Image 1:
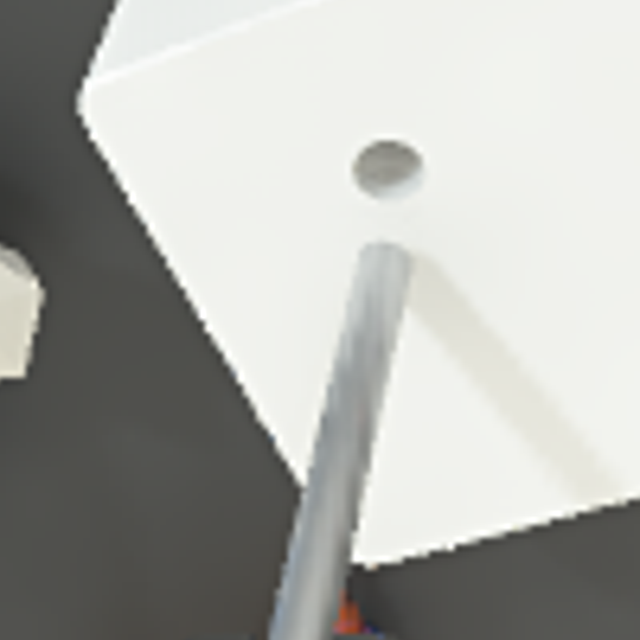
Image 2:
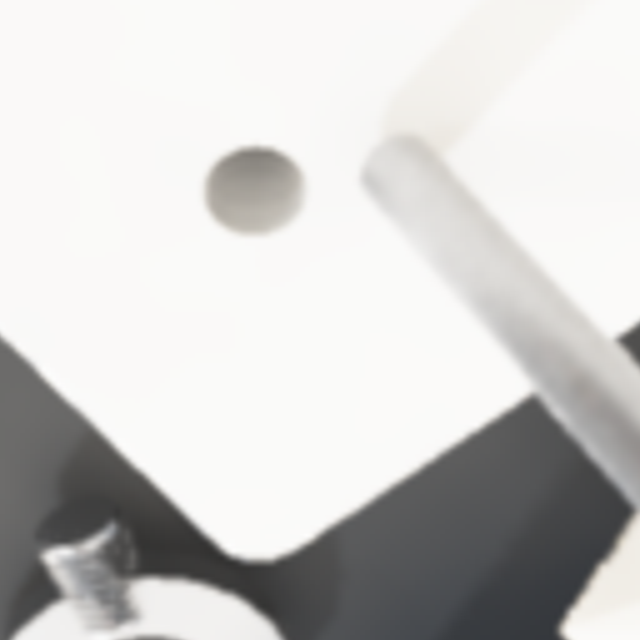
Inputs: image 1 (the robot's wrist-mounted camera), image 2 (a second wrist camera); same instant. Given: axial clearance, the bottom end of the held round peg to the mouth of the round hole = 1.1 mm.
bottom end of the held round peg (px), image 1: [386, 255]
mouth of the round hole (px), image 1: [389, 171]
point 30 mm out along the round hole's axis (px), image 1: [371, 341]
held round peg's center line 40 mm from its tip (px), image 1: [314, 580]
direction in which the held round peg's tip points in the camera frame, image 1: [0.20, -0.88, 0.43]
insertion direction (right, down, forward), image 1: [0.08, -0.70, 0.71]
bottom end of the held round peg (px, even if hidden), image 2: [394, 167]
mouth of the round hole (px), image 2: [255, 191]
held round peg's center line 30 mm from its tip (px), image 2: [596, 390]
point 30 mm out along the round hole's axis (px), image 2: [287, 424]
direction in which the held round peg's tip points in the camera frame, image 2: [-0.54, -0.55, 0.64]
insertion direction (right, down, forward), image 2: [-0.22, -0.56, 0.80]
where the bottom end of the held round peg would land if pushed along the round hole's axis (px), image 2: [392, 160]
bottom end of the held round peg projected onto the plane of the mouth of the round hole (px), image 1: [387, 250]
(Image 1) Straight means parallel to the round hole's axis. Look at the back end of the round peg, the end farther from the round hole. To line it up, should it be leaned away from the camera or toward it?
Toward it
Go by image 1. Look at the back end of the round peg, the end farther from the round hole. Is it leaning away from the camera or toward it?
Away
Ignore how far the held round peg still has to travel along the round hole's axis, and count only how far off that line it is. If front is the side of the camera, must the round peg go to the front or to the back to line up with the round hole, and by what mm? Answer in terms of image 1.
To the front, 10 mm.
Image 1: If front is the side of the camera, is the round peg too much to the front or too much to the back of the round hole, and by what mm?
Too much to the back, 10 mm.
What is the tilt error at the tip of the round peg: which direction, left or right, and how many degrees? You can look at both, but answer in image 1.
Right, 6°
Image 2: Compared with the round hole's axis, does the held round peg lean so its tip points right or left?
left
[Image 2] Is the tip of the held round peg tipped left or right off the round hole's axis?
left
